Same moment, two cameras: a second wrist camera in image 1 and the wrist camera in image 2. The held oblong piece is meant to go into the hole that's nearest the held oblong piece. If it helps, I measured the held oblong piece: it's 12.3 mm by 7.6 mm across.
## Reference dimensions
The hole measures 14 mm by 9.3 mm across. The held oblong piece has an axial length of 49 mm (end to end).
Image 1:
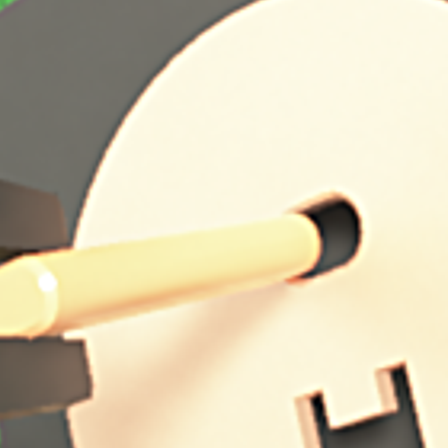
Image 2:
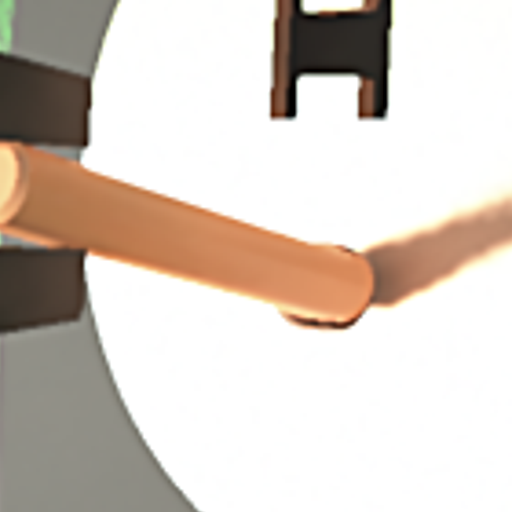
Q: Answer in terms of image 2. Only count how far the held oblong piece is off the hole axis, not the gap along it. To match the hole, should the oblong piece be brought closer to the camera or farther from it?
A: Farther
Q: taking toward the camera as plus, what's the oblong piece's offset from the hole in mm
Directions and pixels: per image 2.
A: +4 mm
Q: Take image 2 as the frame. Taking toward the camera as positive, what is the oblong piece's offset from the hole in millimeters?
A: 4 mm
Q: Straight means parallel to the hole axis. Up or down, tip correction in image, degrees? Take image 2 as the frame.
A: Up 12°
